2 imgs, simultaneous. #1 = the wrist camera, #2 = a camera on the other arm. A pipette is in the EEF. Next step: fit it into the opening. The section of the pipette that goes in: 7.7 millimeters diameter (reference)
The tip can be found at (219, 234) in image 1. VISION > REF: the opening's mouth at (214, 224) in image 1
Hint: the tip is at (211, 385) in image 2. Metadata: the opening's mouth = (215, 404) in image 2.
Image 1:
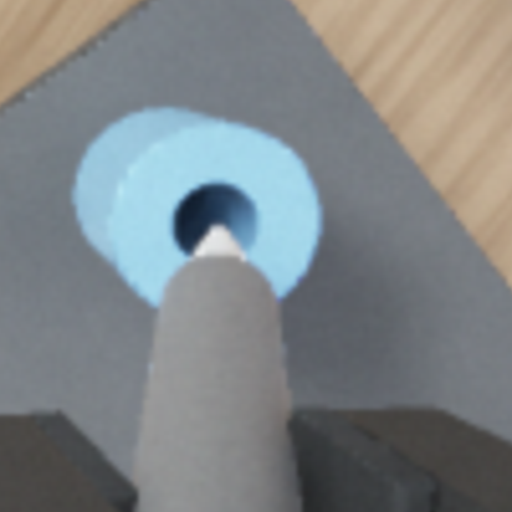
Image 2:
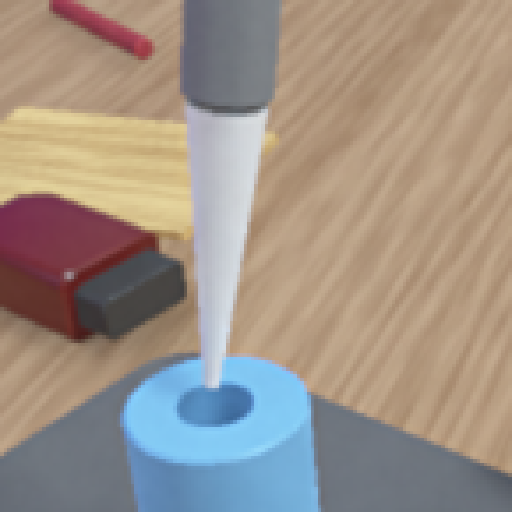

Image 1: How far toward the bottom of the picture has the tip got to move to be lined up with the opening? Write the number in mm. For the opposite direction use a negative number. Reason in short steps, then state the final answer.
Tip at (219, 234), opening at (214, 224)
Gap along the axis ≈ 1.9 mm
Pushed straight in, it lands at (215, 232)
Its miss has a component of 7.9 px toward the bottom of the picture
Scale that way ≈ 10.36 px/mm
Offset = 7.9 / 10.36 = 0.8 mm
Answer: -0.8
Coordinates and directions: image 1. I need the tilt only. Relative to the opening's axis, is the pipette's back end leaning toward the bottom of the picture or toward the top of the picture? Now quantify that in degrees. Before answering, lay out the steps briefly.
Tip at (219, 234)
50 mm back along its center line: (216, 373)
If it were straight, that would be at (360, 321)
The difference has a component of 58.3 px toward the bottom of the picture
At about 14.44 px/mm, that's 58.3 / 14.44 = 4.0 mm
Its back end leans asin(4.0 / 50) = 5° that way, so its tip points toward the top of the picture
Answer: Down, 5 deg
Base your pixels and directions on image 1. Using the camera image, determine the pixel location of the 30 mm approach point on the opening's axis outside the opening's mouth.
(285, 266)
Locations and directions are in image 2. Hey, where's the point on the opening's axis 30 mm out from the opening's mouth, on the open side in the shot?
(177, 129)
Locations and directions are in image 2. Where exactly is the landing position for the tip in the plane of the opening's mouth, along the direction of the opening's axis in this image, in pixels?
(213, 400)
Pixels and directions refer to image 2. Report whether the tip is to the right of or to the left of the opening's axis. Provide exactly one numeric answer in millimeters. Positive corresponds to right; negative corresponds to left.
-0.1
